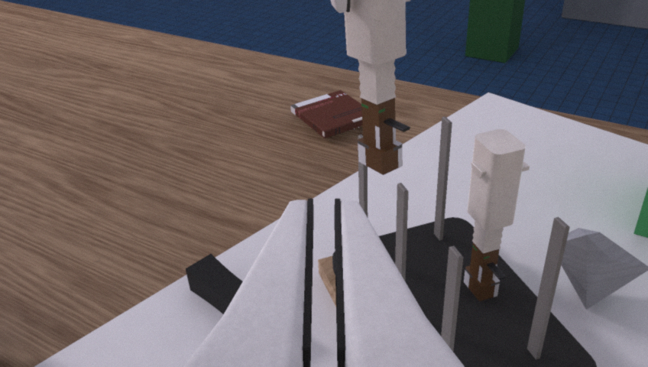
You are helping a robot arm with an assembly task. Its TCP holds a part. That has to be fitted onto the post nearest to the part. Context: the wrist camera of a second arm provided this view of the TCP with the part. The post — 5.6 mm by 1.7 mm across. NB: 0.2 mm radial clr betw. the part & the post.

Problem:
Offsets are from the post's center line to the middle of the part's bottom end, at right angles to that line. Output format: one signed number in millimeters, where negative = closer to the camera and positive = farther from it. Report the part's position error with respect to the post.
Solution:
-3
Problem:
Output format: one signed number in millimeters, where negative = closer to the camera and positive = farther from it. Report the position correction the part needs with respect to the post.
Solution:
3
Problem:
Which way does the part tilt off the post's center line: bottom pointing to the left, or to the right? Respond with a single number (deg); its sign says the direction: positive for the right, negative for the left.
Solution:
+2
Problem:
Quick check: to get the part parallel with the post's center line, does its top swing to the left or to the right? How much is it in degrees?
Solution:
Right, 2 degrees
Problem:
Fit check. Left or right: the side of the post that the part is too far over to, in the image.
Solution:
Left
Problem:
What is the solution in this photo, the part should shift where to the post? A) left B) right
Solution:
B
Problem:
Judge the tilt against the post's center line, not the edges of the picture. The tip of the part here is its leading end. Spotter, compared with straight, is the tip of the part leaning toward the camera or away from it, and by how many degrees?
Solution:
Toward the camera, 3°
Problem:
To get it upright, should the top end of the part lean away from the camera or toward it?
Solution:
toward
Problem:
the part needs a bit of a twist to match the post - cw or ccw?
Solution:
cw
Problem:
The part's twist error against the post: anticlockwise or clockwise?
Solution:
The twist error is anticlockwise.
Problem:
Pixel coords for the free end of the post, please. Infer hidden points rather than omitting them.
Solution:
[402, 186]
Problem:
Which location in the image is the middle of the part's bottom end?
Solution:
[380, 164]
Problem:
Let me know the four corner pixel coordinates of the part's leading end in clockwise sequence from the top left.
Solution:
[358, 162], [378, 153], [403, 166], [383, 175]
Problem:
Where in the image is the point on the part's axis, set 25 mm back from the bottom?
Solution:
[377, 93]
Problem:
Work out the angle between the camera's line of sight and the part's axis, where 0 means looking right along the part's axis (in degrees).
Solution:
61 degrees
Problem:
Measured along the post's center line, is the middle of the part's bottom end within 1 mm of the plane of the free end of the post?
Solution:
No
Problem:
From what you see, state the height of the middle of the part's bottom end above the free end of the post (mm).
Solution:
11 mm
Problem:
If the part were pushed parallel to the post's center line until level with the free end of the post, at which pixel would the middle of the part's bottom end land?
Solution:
[380, 190]
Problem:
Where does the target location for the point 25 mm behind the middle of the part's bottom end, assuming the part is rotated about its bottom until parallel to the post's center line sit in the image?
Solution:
[380, 95]
